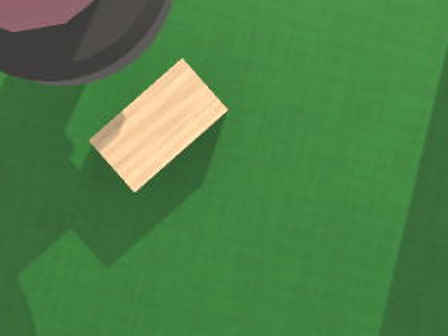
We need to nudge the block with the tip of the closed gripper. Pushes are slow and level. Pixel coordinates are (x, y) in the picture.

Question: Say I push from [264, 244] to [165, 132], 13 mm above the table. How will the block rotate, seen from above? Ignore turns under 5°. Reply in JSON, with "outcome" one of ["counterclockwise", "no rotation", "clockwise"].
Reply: {"outcome": "no rotation"}
